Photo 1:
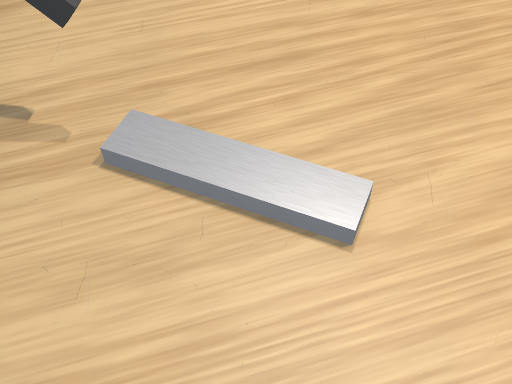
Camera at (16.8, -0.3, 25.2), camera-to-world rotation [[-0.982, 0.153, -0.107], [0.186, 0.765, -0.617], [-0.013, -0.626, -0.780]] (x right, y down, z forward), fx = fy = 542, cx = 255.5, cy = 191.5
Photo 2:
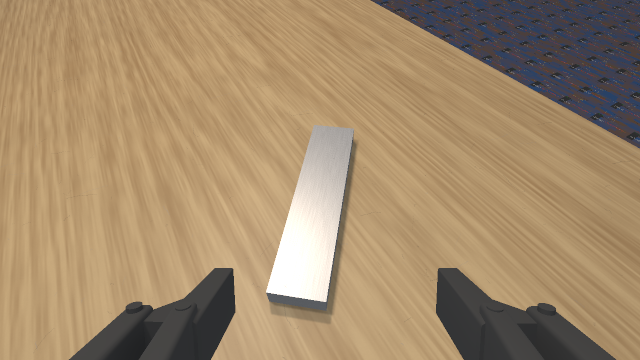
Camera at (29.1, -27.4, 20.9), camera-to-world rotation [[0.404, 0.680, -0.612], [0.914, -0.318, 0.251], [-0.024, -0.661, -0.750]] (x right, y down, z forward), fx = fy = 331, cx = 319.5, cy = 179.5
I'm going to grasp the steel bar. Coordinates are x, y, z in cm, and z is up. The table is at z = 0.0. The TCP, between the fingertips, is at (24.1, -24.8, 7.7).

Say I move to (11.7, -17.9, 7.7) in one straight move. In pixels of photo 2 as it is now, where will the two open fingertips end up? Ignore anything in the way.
(288, 92) and (408, 91)

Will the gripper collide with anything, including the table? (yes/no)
no
